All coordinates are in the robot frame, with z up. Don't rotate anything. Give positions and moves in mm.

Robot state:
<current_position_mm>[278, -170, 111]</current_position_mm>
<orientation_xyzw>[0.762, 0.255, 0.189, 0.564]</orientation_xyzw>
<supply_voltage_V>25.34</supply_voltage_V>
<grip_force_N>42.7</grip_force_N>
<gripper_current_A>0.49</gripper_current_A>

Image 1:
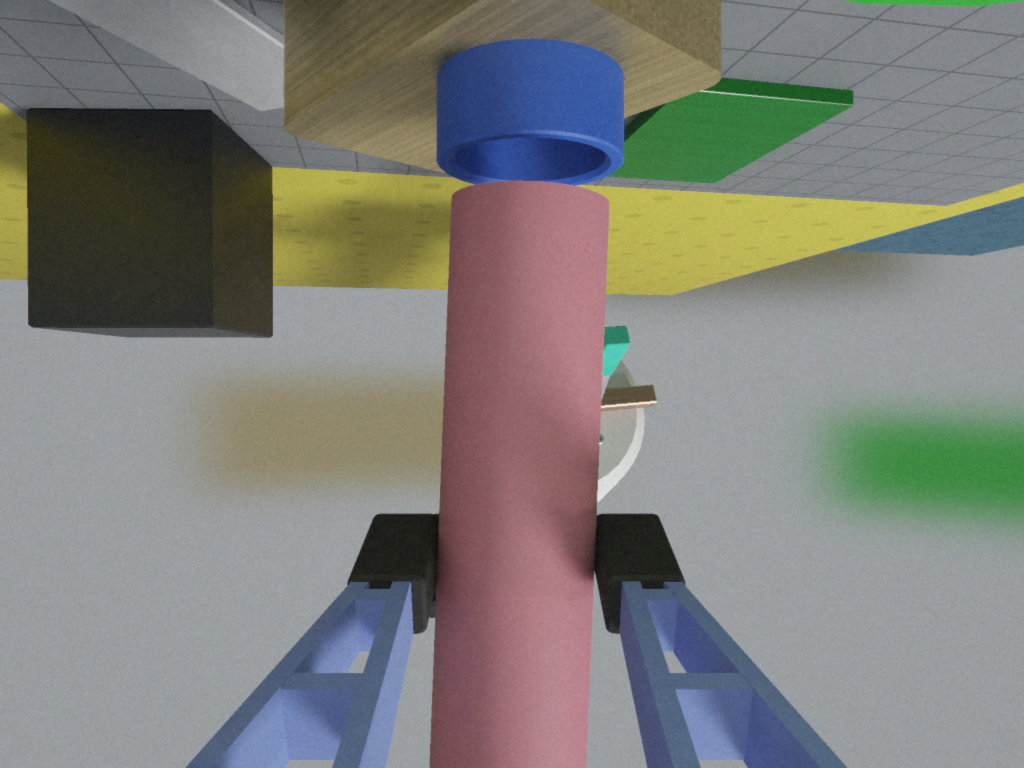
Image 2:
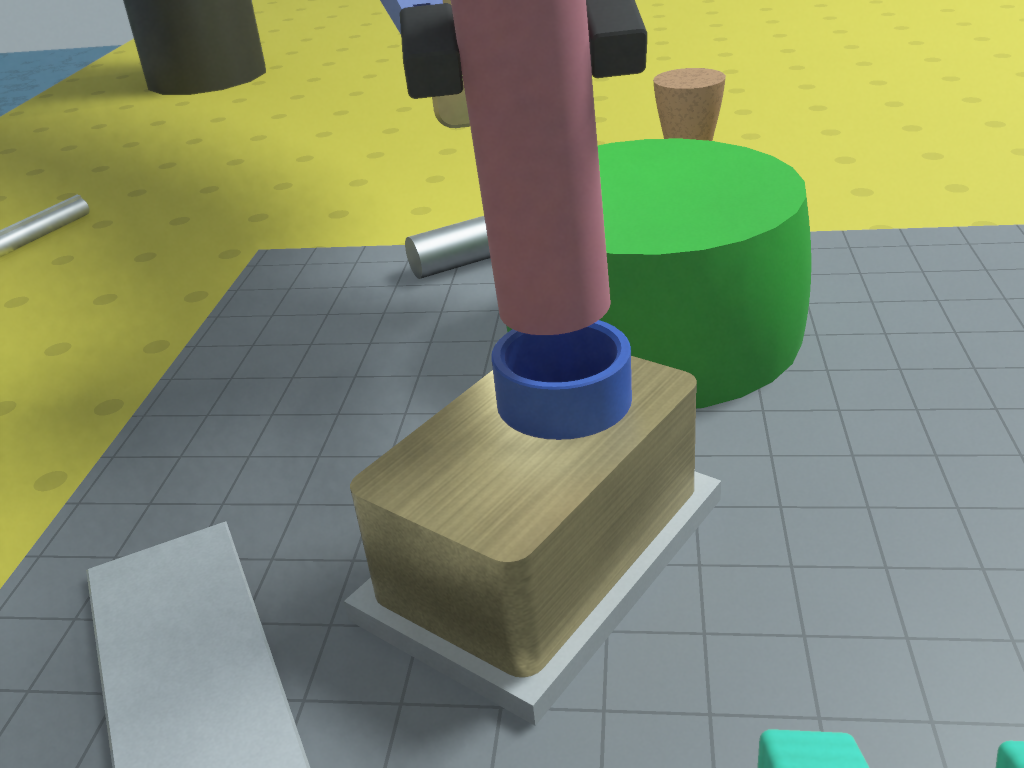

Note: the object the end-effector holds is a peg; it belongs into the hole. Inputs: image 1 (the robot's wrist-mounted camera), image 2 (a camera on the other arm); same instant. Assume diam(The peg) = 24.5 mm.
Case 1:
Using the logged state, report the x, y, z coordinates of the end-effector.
[278, -170, 111]

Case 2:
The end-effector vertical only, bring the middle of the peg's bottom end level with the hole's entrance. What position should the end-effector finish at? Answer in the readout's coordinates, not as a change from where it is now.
[278, -170, 103]
